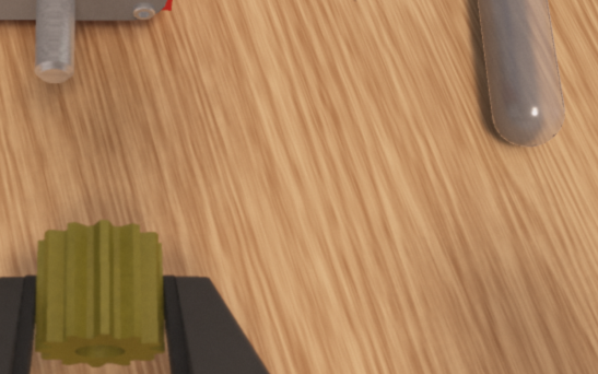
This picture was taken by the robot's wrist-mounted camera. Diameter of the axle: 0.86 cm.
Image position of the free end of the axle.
(54, 76)

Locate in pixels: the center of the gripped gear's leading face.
(99, 243)

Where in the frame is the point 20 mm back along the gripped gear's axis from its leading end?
(100, 345)

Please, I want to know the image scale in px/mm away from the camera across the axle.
2.3

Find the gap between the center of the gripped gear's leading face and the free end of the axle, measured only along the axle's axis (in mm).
41 mm

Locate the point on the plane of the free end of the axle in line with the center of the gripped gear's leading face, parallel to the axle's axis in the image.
(99, 59)

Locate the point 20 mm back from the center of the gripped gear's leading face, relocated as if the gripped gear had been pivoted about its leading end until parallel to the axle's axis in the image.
(100, 345)

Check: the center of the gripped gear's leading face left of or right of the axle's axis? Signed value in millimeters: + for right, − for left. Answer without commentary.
10

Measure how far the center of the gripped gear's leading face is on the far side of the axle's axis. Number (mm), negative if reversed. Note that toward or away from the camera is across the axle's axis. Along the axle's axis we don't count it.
-7

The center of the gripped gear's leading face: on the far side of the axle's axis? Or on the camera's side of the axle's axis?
Camera's side
